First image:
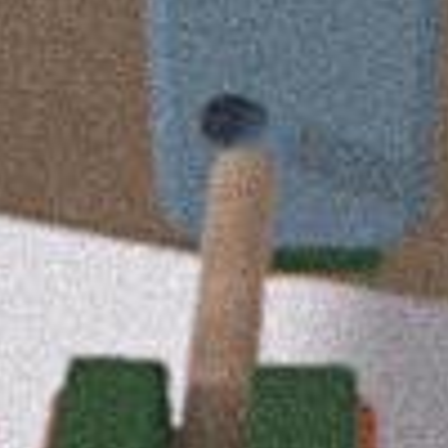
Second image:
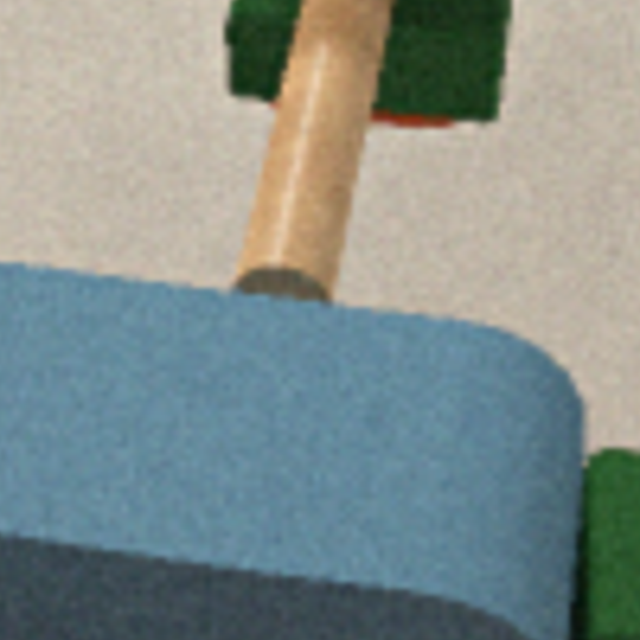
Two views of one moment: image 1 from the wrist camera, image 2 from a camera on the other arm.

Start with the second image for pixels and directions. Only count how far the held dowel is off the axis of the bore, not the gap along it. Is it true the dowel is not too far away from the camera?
No
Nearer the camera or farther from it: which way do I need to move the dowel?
Nearer the camera.
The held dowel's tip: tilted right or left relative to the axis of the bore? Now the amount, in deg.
Right, 1.2°
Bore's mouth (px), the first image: (235, 122)
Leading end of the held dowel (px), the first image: (244, 174)
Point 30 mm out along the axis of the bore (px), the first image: (212, 325)
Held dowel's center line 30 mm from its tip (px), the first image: (220, 390)
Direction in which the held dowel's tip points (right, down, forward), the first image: [-0.01, -0.57, 0.82]
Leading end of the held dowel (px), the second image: (281, 303)
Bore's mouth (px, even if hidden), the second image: (259, 378)
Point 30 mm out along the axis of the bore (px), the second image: (333, 86)
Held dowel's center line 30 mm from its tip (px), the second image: (341, 31)
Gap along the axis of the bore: 9 mm
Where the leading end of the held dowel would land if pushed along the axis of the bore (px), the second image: (257, 396)
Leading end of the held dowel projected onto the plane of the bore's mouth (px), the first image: (249, 122)
